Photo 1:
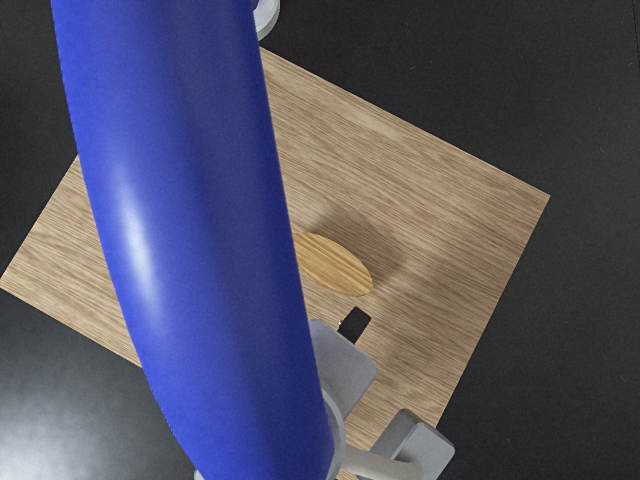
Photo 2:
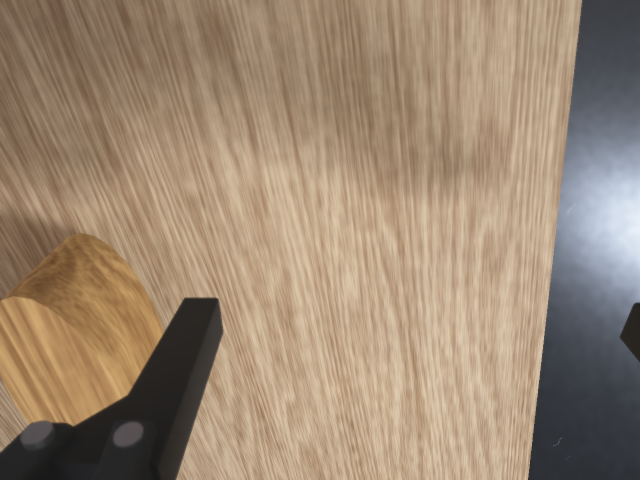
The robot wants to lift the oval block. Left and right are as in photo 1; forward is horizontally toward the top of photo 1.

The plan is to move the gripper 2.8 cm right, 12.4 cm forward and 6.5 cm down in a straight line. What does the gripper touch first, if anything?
The oval block
